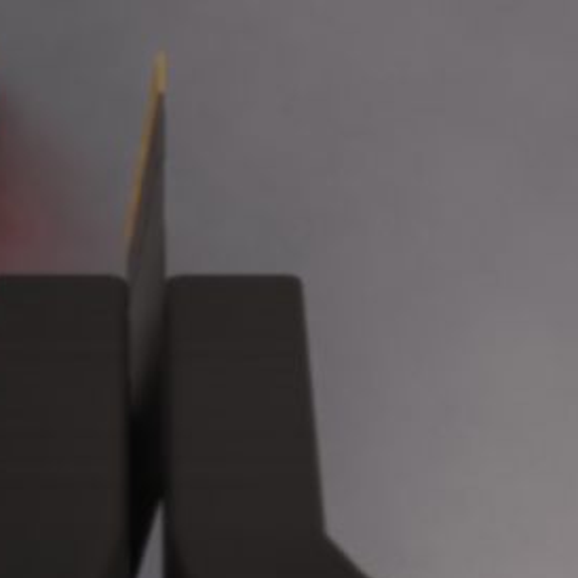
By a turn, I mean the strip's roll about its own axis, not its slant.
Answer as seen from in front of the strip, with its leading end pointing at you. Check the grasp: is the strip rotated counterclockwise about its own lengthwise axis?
yes
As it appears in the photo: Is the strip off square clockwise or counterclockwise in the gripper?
clockwise
